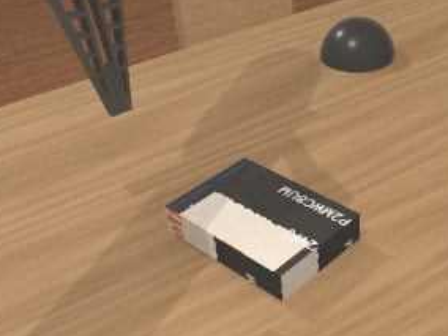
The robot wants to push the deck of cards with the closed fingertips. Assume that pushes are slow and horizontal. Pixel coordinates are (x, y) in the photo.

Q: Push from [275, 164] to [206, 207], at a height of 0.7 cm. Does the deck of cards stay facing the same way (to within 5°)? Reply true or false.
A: false
